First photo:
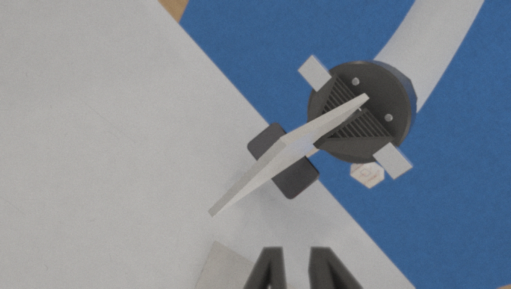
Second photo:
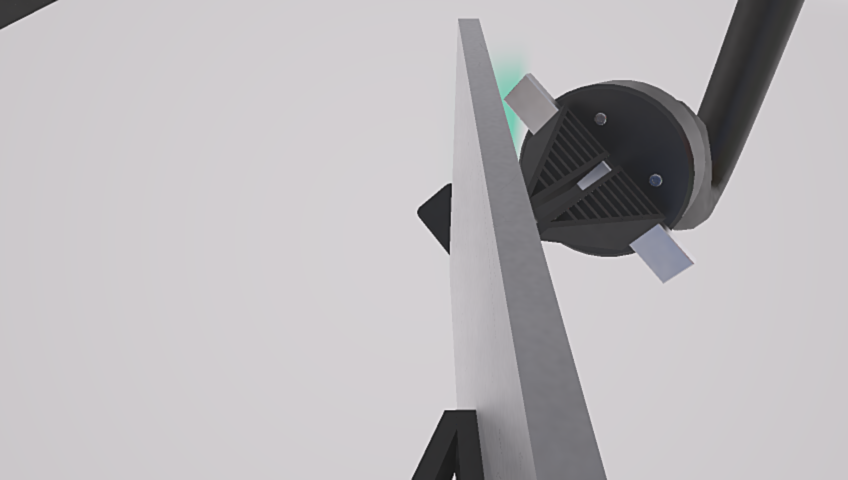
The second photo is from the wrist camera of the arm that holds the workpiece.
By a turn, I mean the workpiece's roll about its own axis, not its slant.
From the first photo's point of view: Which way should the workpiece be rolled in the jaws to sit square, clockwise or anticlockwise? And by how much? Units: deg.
0 deg
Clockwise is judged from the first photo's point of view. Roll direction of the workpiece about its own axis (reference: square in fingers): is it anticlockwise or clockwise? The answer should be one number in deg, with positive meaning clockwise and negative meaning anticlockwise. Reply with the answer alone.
0
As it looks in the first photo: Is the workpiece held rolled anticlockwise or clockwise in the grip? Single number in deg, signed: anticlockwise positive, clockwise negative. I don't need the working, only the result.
0
